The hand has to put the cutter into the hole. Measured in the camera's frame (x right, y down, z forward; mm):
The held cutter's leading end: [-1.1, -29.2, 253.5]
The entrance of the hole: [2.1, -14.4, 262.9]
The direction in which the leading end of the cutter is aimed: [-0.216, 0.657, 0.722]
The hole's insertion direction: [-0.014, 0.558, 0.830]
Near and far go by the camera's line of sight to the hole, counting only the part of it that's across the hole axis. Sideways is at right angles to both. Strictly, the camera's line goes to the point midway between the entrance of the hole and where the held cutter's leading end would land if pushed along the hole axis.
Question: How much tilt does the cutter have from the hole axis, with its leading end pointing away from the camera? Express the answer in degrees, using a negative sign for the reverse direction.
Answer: -9
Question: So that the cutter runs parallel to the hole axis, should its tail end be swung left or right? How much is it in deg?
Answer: Left, 12°
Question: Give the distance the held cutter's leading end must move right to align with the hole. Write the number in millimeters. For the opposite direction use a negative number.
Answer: +3
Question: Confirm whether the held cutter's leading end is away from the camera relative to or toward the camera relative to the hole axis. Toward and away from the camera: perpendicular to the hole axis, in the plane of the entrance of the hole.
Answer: Away
